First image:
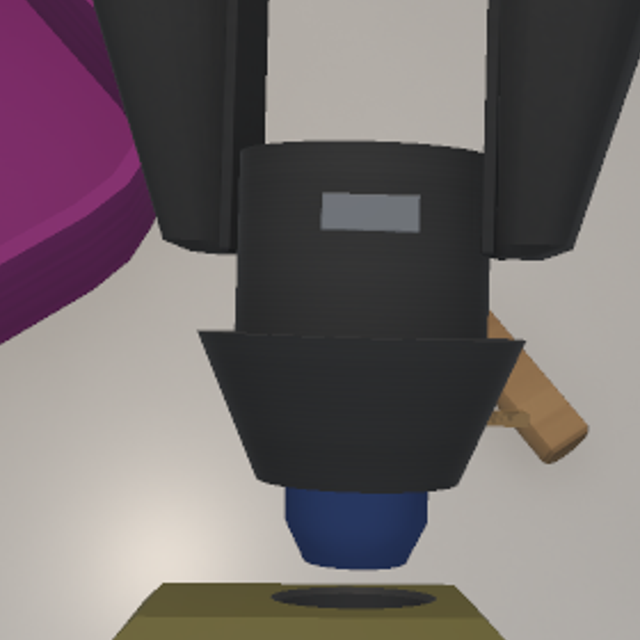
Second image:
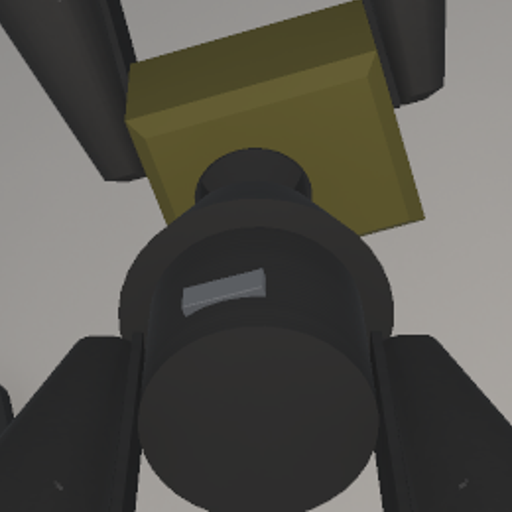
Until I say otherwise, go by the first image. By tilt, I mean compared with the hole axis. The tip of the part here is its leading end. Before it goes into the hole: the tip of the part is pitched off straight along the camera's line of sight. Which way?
Away from the lens
